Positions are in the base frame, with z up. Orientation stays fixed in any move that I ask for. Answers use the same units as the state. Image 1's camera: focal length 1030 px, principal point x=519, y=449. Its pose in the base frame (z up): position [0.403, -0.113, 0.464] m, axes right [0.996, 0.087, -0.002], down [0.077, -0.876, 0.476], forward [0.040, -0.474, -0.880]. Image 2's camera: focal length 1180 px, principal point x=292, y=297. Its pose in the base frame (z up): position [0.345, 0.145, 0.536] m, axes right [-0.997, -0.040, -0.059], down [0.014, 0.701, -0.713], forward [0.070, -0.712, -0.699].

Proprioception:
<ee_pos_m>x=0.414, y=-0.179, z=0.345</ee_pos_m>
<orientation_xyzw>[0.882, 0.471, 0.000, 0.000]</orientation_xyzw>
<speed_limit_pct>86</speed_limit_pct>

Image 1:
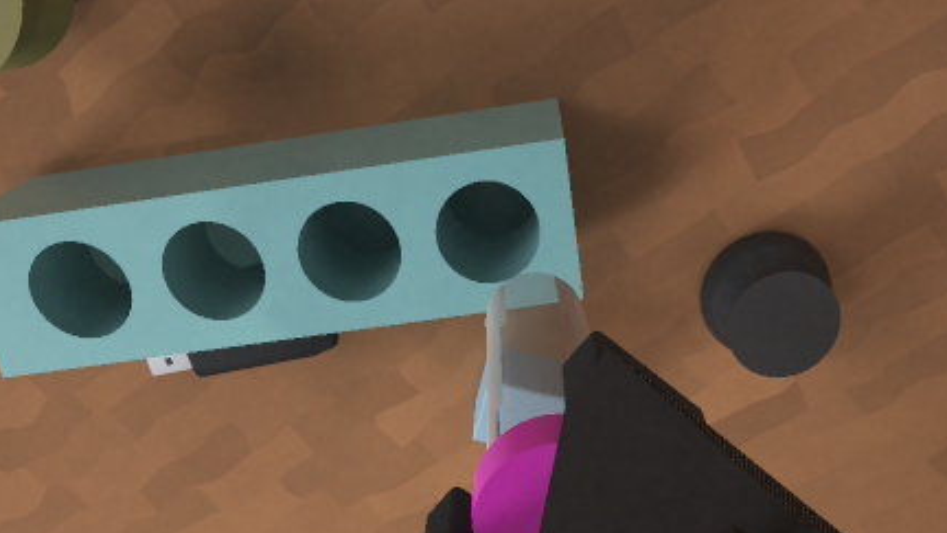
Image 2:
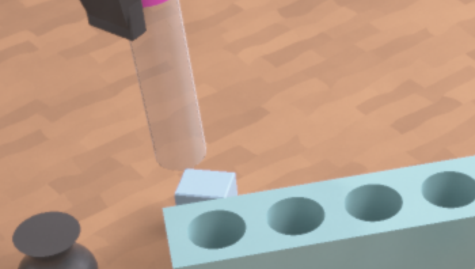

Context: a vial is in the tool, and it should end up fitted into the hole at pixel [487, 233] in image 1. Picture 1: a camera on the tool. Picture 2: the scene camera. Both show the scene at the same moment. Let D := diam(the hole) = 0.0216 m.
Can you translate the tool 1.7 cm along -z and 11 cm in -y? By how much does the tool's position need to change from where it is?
x=0.000, y=-0.110, z=-0.017
